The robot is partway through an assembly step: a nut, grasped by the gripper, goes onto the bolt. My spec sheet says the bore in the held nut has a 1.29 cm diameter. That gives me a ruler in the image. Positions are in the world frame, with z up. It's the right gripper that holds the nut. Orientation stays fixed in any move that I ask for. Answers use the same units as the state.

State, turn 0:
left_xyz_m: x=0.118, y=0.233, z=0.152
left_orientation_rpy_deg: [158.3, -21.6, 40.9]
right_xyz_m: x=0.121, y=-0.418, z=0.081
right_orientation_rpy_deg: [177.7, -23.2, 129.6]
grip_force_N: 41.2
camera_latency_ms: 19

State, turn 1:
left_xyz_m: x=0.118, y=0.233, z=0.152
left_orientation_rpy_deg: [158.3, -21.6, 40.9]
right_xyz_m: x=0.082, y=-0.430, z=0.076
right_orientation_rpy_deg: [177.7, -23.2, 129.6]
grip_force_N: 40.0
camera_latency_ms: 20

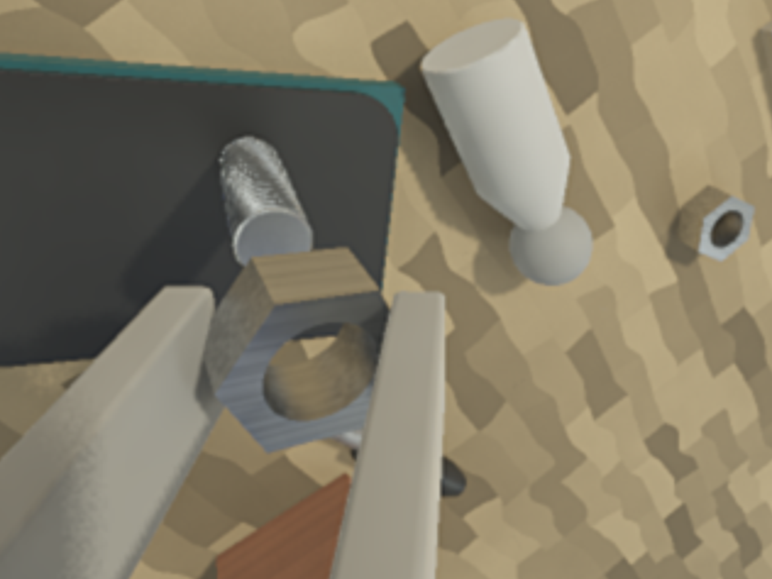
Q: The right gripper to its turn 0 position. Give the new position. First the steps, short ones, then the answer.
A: Now at x=0.082, y=-0.430, z=0.076
Move by x=0.039, y=0.012, z=0.005
x: 0.082 + 0.039 = 0.121
y: -0.430 + 0.012 = -0.418
z: 0.076 + 0.005 = 0.081
So: x=0.121, y=-0.418, z=0.081

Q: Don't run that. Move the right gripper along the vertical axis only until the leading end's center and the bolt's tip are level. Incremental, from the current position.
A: x=0.000, y=0.000, z=-0.023
